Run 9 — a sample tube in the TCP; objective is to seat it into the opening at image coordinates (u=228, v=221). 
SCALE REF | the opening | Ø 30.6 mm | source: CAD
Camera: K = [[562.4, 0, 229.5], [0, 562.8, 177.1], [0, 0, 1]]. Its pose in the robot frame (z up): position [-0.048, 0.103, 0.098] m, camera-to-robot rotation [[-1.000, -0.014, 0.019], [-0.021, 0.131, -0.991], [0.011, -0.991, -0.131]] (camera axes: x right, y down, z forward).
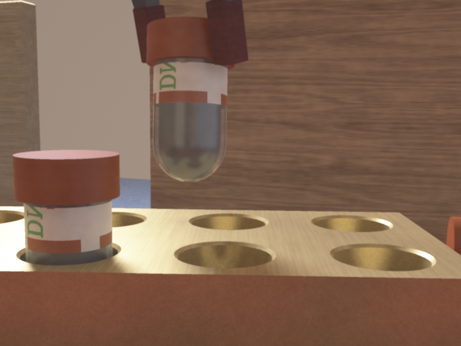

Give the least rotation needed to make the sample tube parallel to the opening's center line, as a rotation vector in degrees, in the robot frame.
[-7, 0, 0]
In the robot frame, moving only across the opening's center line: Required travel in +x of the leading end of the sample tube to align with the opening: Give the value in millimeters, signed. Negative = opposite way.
-14.4
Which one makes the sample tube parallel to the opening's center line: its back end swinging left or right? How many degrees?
Left, 1°
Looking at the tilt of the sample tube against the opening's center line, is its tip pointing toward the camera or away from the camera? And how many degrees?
Toward, 7°
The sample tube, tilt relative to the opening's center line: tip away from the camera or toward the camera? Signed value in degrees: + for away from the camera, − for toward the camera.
-7
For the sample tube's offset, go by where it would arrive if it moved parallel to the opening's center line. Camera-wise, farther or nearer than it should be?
Nearer
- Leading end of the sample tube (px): (189, 181)
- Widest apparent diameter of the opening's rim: 74 px
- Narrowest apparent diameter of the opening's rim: 15 px
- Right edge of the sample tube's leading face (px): (196, 181)
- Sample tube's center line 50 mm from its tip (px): (191, 45)
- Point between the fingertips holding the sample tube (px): (191, 61)
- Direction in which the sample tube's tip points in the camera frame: [-0.02, 1.00, 0.02]
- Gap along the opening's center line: 19.2 mm
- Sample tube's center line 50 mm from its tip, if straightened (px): (189, 43)
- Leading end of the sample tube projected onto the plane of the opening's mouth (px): (188, 232)
